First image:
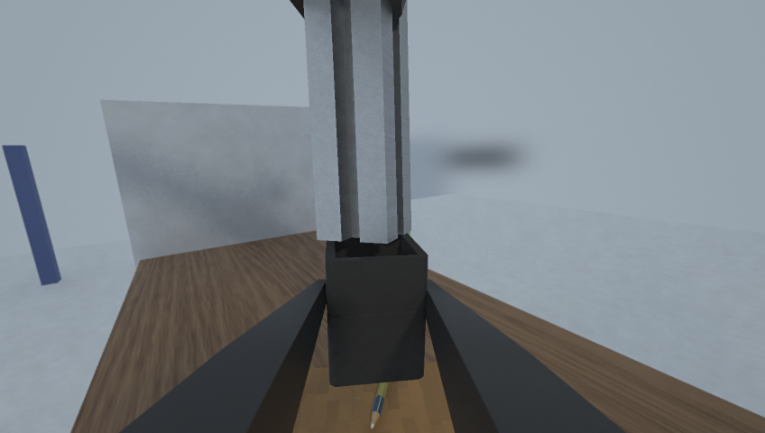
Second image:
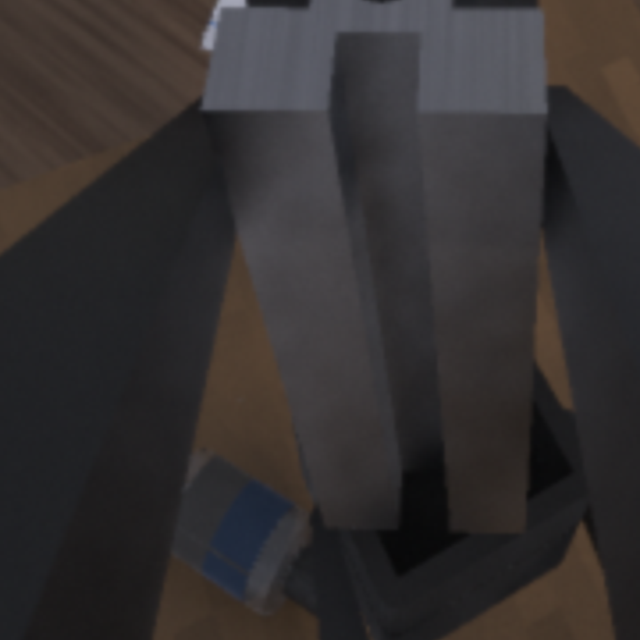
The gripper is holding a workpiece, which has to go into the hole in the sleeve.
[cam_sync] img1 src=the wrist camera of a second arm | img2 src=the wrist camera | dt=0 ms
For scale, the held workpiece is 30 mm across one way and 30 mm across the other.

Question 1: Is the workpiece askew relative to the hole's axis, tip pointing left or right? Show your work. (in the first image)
Tip at (367, 234)
50 mm back along its center line: (362, 112)
If it were straight, that would be at (366, 110)
The difference has a component of 4.0 px left
At about 2.53 px/mm, that's 4.0 / 2.53 = 1.6 mm
Its back end leans asin(1.6 / 50) = 2° that way, so its tip points right
Answer: right
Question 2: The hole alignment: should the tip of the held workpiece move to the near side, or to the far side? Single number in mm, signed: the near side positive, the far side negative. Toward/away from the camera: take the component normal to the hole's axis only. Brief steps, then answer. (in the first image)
The first image: tip at (367, 234), hole at (372, 244)
The second image: tip at (428, 427), hole at (439, 427)
Let g be the gap along the axis, d the offset away from the first image's camera, and s the offset to the right in the first image
s ≈ -2.2 mm
In the first image it looks 4.1 mm out along the axis: 0.96 g + 0.28 d = 4.1
In the second image it looks -0.1 mm out along the axis: 0.28 g + 0.85 d + 0.45 s = -0.1
Solving: g = 4.4 mm, d = -0.4 mm
Answer: -0.4
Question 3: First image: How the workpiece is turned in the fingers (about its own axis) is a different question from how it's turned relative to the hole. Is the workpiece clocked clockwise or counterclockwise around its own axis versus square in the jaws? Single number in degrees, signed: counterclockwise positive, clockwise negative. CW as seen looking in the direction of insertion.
-3
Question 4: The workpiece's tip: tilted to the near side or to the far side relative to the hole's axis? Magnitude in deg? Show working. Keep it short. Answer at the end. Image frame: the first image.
If it were straight, the workpiece would be seen about 75° from end-on
It's seen about 80° from end-on
Its back end leans 80 - 75 = 5° to the far side, so its tip points to the near side
Answer: near side, 5°
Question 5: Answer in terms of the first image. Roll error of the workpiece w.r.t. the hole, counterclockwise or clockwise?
clockwise
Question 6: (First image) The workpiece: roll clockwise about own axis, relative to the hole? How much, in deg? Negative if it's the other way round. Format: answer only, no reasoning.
30
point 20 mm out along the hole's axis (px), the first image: (372, 198)
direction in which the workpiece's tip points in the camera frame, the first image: [0.03, 0.99, 0.13]
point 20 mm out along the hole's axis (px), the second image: (442, 386)
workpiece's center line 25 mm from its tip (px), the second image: (421, 362)
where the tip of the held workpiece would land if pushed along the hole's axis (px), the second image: (427, 435)
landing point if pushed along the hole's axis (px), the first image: (367, 244)
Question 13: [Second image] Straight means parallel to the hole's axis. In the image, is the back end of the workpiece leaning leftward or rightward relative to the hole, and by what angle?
Leftward, 4°
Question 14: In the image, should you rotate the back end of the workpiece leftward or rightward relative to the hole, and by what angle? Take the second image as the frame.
Rightward, 4°
